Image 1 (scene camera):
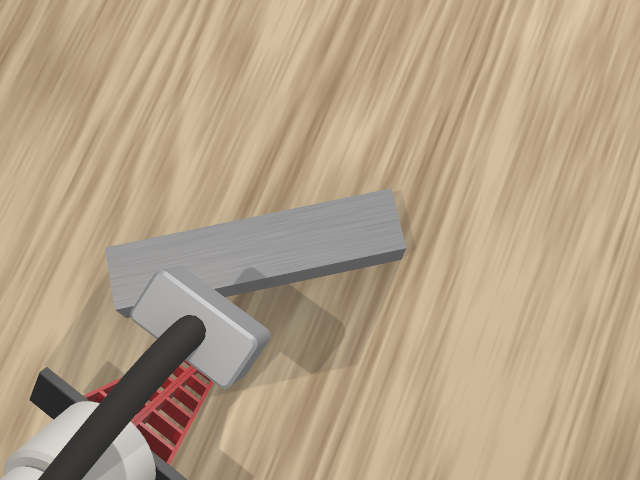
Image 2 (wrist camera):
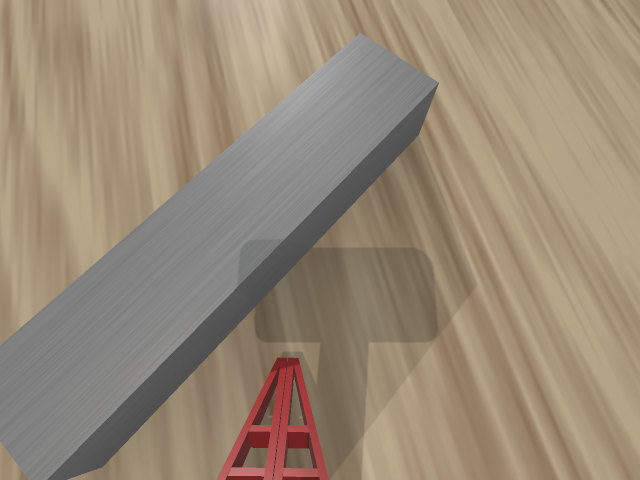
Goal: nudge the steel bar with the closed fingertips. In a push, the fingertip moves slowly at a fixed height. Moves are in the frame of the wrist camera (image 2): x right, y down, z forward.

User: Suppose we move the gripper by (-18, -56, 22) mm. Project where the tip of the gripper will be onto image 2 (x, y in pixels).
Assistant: (245, 196)

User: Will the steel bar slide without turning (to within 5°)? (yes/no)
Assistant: yes
